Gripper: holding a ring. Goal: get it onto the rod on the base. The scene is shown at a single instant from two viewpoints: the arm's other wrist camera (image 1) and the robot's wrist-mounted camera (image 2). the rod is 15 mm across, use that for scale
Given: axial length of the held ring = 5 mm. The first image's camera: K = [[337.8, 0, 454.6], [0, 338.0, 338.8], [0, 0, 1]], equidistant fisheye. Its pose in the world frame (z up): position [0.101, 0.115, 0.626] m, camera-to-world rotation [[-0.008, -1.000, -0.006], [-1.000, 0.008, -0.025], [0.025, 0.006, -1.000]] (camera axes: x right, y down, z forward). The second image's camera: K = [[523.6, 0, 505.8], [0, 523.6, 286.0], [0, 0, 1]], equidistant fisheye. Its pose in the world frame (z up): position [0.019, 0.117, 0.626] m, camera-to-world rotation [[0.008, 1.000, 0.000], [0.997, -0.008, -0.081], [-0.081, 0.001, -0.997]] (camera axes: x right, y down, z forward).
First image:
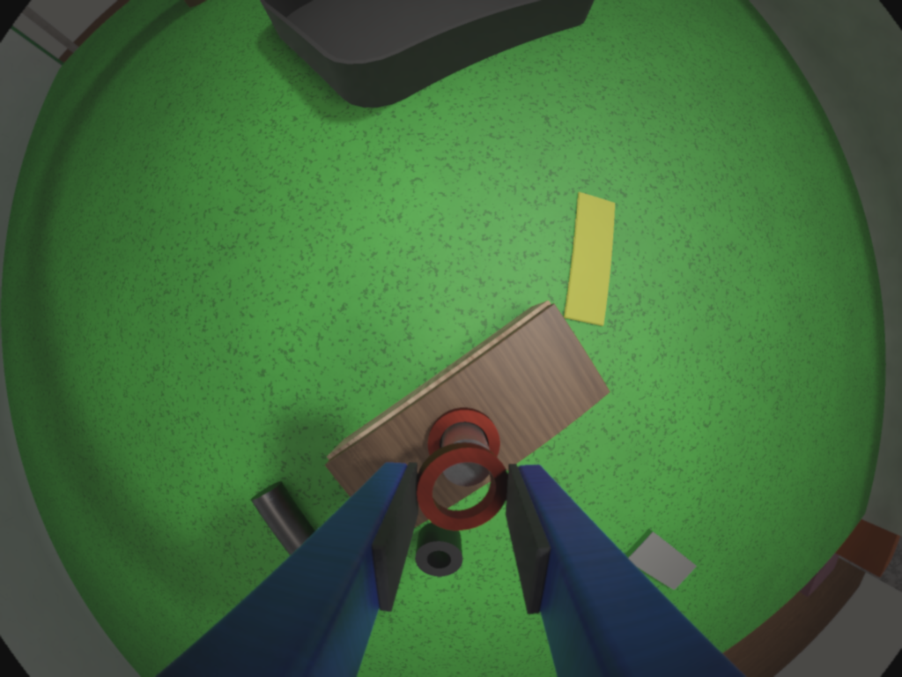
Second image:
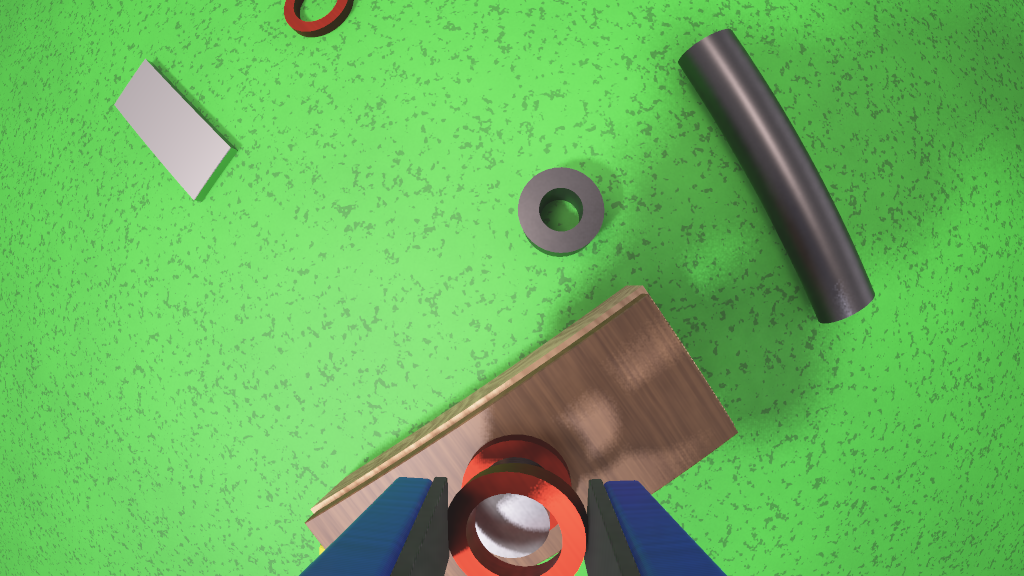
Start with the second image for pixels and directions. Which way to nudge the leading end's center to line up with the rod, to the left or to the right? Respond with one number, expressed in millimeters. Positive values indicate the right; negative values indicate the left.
-1.8
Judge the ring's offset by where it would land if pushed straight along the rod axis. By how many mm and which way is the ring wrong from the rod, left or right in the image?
1.8 mm right
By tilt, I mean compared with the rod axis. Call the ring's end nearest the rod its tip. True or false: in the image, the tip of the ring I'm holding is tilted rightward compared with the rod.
True
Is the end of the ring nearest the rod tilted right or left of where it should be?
right
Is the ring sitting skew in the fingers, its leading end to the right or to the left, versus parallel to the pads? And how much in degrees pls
13 deg right
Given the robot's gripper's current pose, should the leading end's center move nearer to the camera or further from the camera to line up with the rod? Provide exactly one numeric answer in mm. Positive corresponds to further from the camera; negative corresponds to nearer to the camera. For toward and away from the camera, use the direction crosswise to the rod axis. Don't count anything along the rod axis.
3.5
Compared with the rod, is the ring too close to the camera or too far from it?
Too close
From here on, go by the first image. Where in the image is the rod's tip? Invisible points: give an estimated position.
(467, 463)
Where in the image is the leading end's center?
(460, 483)
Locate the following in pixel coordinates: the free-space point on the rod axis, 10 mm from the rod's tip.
(469, 477)
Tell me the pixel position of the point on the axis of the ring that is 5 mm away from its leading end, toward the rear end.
(464, 491)
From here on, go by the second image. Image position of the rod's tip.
(510, 525)
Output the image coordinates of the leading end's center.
(520, 526)
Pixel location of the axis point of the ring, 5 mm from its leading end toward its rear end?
(513, 538)
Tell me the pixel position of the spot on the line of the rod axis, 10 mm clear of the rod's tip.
(506, 549)
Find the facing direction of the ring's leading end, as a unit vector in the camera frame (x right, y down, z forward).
[0.26, 0.01, 0.97]
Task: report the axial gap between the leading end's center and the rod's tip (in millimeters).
7.0
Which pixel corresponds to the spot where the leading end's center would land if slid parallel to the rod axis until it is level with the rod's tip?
(522, 510)
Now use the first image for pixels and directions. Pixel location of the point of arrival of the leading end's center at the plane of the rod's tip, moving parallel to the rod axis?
(459, 473)
